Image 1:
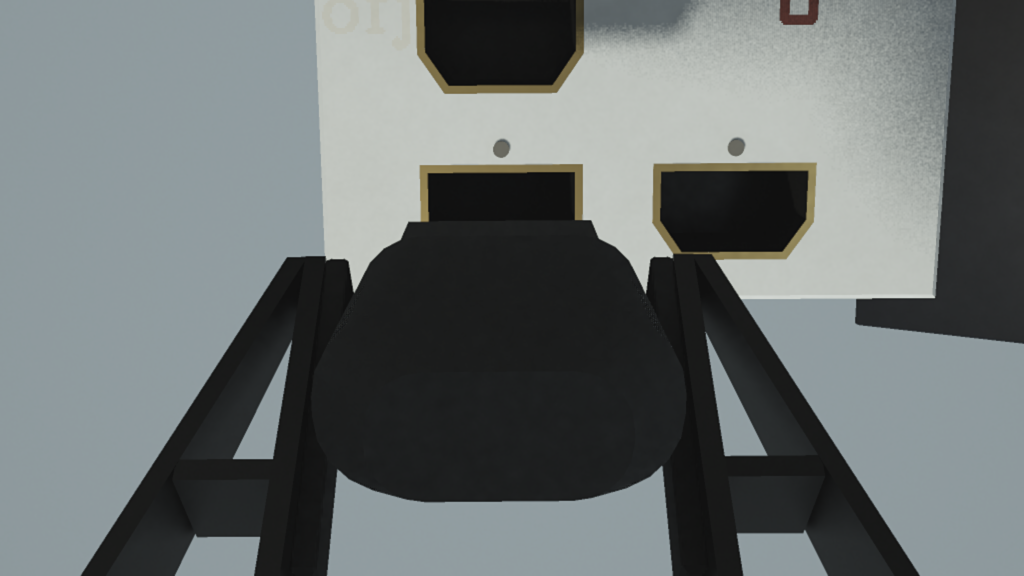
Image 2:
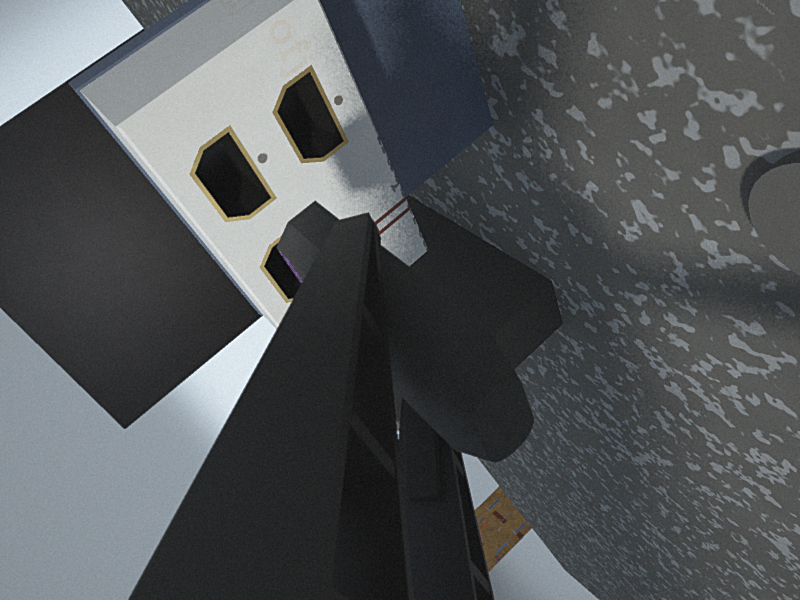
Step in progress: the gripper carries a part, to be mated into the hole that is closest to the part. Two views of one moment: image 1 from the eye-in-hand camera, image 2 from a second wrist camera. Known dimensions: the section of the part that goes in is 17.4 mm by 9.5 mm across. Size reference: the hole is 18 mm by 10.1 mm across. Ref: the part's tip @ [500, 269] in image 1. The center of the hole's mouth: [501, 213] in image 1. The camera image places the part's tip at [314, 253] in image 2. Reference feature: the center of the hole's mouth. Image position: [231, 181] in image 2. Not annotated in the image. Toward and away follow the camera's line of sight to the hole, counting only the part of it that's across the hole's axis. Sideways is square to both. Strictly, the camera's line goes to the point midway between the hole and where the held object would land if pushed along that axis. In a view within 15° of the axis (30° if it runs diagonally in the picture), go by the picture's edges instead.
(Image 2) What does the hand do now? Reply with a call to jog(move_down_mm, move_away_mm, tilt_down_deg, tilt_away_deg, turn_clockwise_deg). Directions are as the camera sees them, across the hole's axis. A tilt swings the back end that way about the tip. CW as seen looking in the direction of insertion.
jog(-0.1, 0.0, -1, 0, 0)
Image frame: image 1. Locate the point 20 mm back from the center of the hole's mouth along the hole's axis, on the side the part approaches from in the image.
[500, 242]
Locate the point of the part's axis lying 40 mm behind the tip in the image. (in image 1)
[499, 400]
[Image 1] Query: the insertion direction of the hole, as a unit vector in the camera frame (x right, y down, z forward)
[0.00, -0.22, 0.98]
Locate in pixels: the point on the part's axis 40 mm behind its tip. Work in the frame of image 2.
[468, 389]
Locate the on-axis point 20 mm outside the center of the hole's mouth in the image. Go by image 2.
[277, 221]
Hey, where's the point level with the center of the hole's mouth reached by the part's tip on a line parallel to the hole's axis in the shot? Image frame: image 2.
[231, 181]
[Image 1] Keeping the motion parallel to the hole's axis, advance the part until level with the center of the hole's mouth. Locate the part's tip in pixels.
[502, 214]
